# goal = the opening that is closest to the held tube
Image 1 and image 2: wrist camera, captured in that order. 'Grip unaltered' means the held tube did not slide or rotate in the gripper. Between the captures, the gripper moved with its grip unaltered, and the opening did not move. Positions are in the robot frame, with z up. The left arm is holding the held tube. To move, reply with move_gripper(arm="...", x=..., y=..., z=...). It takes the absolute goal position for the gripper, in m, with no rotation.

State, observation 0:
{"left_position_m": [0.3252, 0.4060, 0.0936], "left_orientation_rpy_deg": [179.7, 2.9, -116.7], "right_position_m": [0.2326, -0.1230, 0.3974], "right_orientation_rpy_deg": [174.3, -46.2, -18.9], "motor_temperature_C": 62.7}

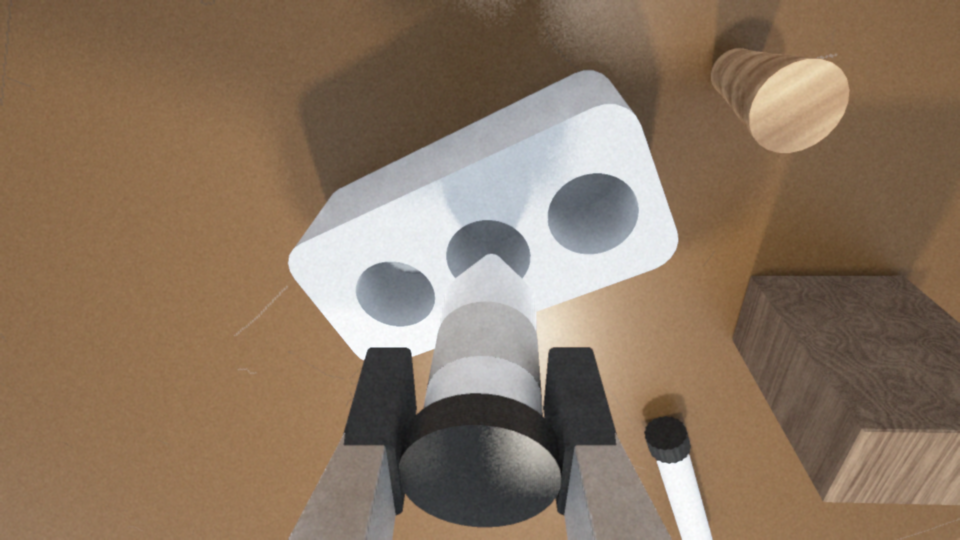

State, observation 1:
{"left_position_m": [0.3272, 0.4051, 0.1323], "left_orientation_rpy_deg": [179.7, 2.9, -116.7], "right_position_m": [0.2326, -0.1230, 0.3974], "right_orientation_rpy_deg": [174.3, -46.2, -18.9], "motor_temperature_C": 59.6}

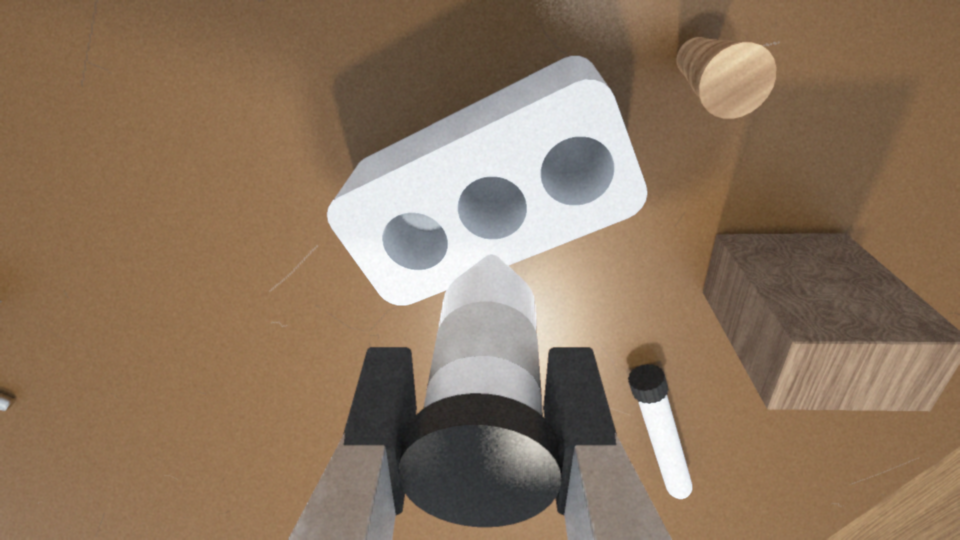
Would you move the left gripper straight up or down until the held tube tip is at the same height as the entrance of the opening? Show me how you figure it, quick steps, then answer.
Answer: Now at [0.3272, 0.4051, 0.1323]
Move by [0.0000, 0.0000, -0.0411]
x: 0.3272 + 0.0000 = 0.3272
y: 0.4051 + 0.0000 = 0.4051
z: 0.1323 - 0.0411 = 0.0912
Answer: move_gripper(arm="left", x=0.3272, y=0.4051, z=0.0912)
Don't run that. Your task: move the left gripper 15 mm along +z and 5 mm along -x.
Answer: move_gripper(arm="left", x=0.3222, y=0.4051, z=0.1473)
